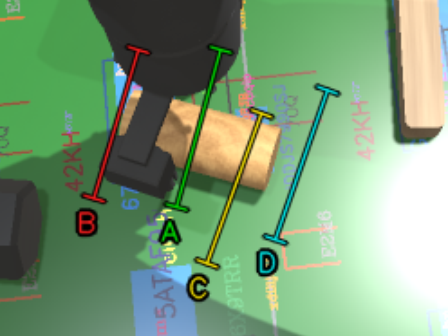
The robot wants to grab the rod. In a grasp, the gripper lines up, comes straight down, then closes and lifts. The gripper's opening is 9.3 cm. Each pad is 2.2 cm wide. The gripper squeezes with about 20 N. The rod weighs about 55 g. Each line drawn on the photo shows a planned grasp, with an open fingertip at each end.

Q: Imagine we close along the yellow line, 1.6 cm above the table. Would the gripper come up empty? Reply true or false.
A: false
